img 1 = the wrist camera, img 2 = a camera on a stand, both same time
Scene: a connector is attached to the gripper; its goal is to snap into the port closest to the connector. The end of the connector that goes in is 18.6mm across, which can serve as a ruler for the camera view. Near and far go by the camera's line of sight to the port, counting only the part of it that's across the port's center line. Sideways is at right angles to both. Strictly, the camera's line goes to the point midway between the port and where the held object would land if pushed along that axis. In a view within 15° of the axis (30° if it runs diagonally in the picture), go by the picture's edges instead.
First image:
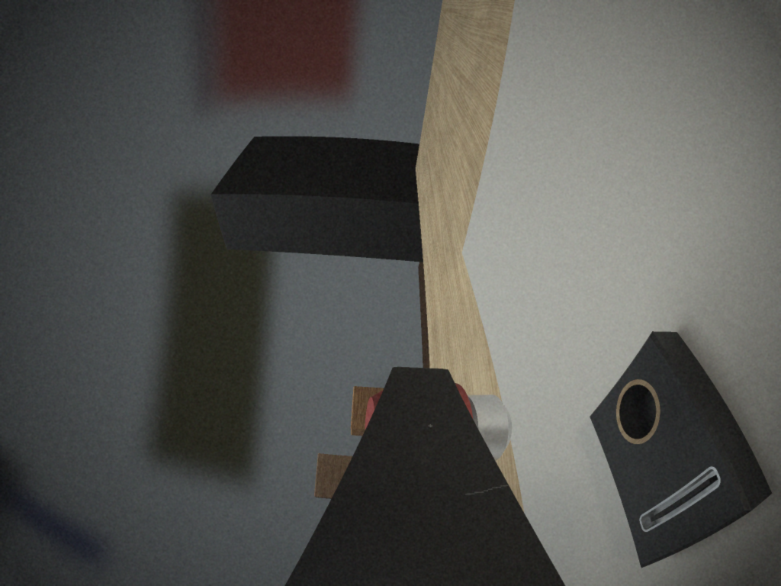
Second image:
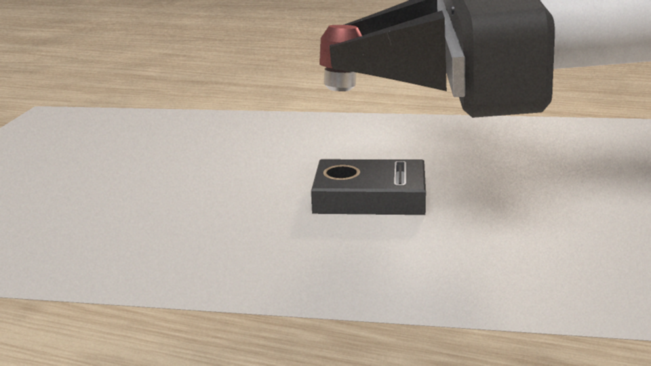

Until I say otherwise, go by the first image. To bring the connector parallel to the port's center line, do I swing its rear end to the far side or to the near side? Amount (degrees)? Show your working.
Leading end at [499, 427]
10 mm back along its center line: [466, 429]
If it were straight, that would be at [465, 428]
The difference has a component of 1.4 px to the near side
At about 1.13 px/mm, that's 1.4 / 1.13 = 1.2 mm
Its rear end leans asin(1.2 / 10) = 7° that way, so its leading end points to the far side
Answer: 7° to the far side

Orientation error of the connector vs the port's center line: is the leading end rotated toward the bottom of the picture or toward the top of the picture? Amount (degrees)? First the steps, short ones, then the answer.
Leading end at [499, 427]
10 mm back along its center line: [466, 429]
If it were straight, that would be at [465, 428]
The difference has a component of 0.6 px toward the bottom of the picture
At about 3.68 px/mm, that's 0.6 / 3.68 = 0.2 mm
Its rear end leans asin(0.2 / 10) = 1° that way, so its leading end points toward the top of the picture
Answer: 1° up
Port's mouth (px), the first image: [636, 411]
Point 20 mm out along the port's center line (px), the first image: [594, 417]
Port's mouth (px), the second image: [341, 172]
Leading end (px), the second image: [339, 89]
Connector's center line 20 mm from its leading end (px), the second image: [341, 54]
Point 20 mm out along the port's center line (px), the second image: [340, 141]
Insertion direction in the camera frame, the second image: [0.04, 0.91, 0.41]
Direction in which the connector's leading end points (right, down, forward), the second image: [-0.05, 0.94, 0.33]
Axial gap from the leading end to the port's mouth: 53.0 mm
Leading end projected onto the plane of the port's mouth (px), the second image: [341, 172]
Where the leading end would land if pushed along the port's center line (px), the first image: [635, 413]
